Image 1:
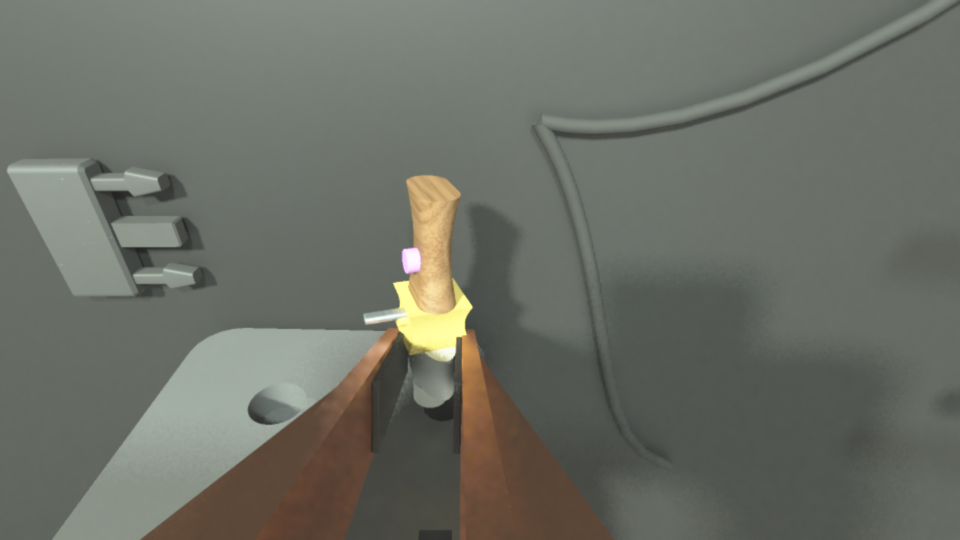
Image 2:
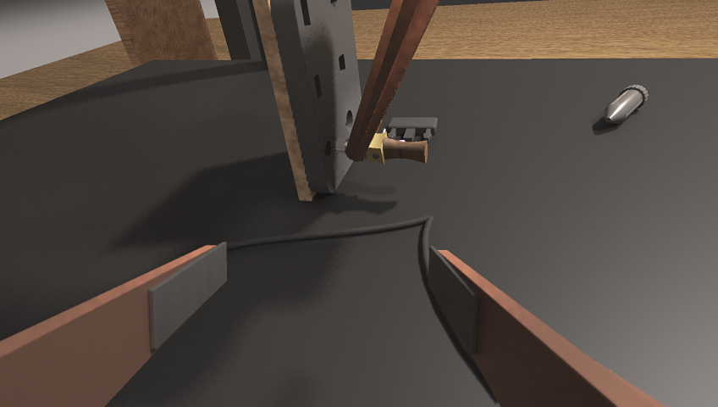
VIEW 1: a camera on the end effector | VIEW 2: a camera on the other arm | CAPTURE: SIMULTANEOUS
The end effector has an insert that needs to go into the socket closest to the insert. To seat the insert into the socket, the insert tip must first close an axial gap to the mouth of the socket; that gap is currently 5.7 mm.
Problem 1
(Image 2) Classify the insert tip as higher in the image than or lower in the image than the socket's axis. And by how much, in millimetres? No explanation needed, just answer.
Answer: 3.2 mm higher
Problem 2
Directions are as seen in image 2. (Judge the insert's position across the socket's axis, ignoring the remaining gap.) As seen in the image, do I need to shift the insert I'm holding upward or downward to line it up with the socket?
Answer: downward
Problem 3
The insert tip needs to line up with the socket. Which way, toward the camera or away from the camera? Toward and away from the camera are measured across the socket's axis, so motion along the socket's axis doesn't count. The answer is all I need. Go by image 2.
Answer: toward
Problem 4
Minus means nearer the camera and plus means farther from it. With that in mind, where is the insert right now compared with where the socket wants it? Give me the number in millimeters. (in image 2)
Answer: +1.8 mm
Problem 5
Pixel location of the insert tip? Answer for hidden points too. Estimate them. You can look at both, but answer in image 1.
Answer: [430, 396]
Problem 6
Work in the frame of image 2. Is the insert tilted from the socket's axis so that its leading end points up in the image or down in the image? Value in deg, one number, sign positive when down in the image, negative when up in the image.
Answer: -3
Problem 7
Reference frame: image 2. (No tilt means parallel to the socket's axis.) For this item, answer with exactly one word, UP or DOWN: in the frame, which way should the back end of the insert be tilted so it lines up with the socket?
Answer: UP
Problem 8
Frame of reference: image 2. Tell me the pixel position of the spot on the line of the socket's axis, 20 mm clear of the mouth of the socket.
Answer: [358, 149]
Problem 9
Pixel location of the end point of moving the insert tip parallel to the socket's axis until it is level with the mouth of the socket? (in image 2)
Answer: [329, 143]
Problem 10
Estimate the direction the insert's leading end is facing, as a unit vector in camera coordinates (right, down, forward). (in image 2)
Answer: [-0.95, -0.13, 0.28]
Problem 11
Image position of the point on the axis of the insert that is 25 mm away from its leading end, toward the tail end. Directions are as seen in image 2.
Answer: [376, 147]
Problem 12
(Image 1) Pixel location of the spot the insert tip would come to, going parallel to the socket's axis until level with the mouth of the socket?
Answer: [430, 411]
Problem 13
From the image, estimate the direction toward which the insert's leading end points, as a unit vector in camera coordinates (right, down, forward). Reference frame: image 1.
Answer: [-0.05, 0.87, 0.49]
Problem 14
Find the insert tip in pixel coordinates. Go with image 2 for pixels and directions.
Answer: [338, 144]
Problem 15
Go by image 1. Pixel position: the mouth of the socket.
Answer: [442, 405]
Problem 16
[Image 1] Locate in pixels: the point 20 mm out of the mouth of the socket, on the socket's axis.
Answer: [442, 348]
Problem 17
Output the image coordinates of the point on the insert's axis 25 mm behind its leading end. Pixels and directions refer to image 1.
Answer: [431, 315]
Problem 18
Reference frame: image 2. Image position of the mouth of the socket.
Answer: [328, 148]
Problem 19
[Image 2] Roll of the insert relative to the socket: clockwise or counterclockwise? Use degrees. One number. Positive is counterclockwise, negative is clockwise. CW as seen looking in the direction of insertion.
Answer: 20
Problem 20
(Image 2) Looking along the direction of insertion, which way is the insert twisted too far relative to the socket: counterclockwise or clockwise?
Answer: counterclockwise
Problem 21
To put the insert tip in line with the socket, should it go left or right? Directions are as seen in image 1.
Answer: right
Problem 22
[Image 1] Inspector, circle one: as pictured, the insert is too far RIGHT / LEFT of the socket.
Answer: Left
